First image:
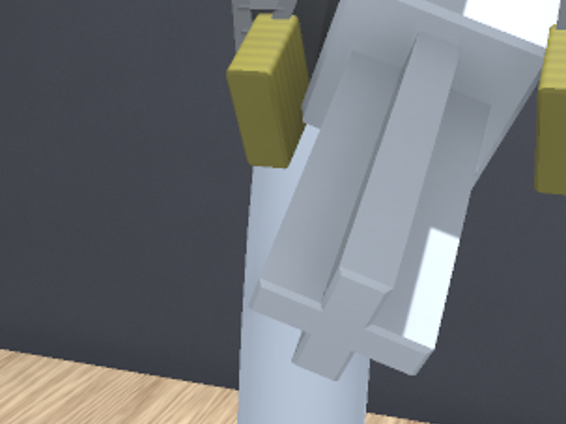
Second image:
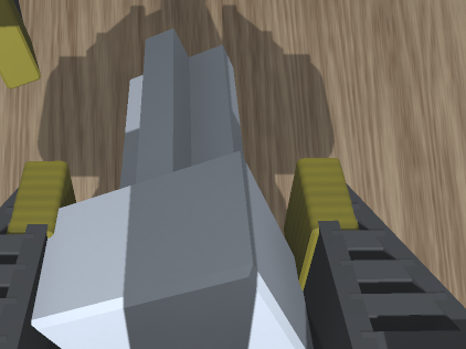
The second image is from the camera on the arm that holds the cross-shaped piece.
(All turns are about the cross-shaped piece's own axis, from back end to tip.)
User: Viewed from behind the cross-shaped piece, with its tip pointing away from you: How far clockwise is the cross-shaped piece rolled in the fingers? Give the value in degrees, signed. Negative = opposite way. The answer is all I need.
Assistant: -24
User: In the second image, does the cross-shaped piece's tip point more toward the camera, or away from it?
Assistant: Away
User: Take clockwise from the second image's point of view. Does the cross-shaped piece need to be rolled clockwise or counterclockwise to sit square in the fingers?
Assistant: Clockwise
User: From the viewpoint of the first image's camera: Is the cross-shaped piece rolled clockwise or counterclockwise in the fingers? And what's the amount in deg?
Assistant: Clockwise, 24°
